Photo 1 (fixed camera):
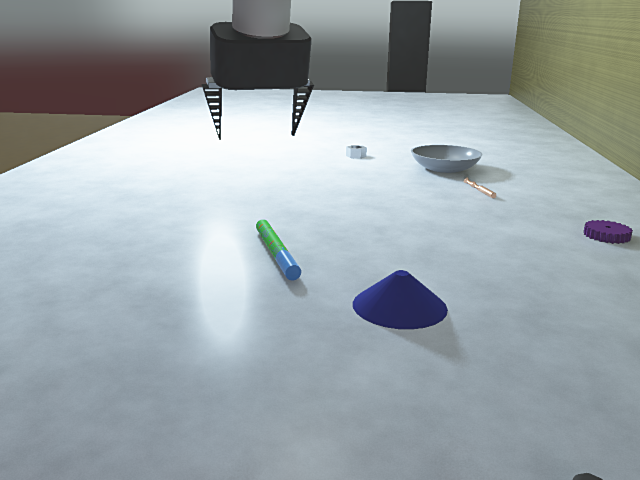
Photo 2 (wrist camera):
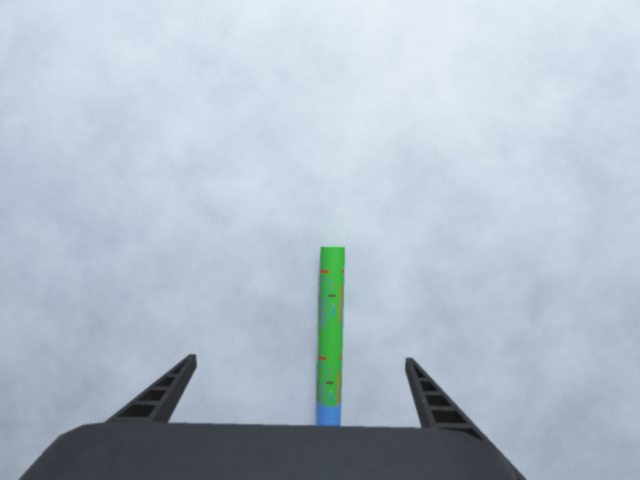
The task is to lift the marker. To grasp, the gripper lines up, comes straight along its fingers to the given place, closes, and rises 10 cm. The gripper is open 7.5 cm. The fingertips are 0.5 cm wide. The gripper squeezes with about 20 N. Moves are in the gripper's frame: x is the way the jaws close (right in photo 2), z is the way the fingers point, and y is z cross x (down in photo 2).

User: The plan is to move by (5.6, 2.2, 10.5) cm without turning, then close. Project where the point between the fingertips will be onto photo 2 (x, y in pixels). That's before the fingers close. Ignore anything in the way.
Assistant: (400, 299)

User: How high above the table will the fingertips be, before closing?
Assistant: 1.3 cm

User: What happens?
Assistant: A finger hits the marker on the way in.

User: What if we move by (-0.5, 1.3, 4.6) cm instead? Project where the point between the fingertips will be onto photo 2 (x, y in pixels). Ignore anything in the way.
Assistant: (297, 331)

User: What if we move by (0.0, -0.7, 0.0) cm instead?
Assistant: (300, 345)

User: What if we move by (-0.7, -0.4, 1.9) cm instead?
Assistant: (285, 325)

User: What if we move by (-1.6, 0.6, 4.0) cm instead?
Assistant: (271, 323)

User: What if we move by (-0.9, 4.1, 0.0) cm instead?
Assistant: (277, 455)

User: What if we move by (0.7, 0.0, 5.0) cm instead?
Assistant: (322, 303)

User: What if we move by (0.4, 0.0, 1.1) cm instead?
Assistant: (311, 346)

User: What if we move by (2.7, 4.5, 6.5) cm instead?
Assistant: (358, 367)
